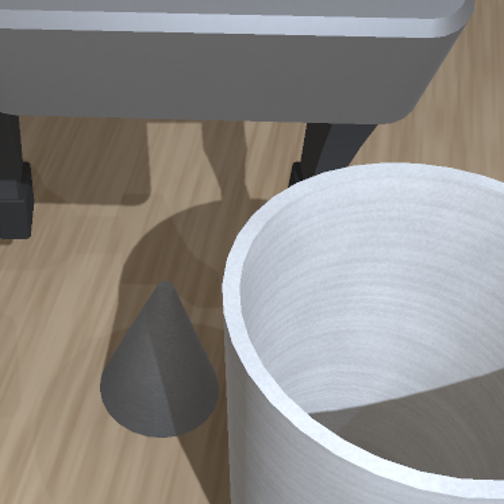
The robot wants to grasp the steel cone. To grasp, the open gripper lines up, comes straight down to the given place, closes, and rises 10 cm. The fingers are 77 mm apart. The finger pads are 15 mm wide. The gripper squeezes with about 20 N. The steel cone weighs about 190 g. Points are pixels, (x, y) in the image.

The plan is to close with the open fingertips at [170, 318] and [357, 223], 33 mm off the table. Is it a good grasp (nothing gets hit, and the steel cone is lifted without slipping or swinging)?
No
